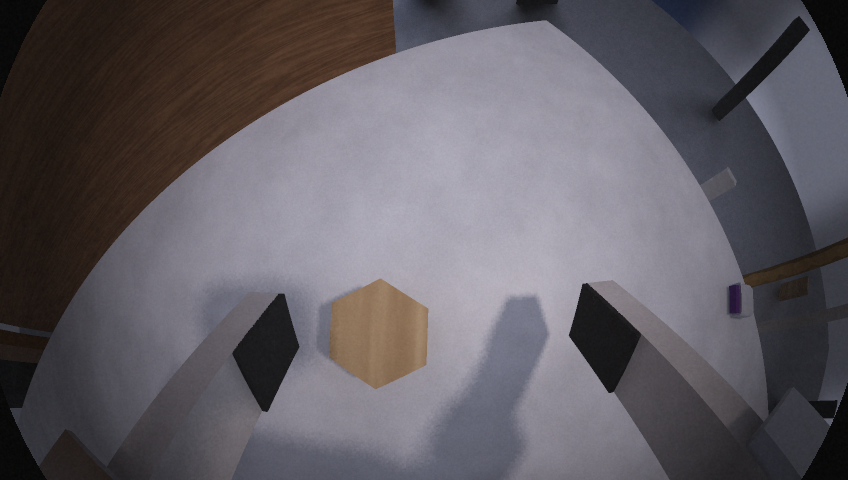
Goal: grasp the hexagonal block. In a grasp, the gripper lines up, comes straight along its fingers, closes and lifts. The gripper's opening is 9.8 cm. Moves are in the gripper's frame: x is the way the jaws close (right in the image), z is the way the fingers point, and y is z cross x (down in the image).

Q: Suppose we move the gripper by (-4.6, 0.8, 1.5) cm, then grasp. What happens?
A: It's held firmly, and lifts cleanly.

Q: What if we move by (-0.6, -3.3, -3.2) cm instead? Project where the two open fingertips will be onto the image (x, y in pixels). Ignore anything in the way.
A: (186, 271) and (647, 260)

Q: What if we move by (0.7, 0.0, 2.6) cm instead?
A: (331, 286) and (560, 277)

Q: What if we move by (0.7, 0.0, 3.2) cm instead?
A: (335, 280) and (555, 272)

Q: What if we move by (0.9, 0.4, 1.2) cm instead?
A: (327, 313) and (577, 301)

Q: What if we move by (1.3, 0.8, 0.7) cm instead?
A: (337, 329) and (588, 314)

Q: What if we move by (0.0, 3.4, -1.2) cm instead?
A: (306, 411) and (565, 398)

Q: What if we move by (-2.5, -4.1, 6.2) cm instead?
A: (285, 180) and (477, 172)
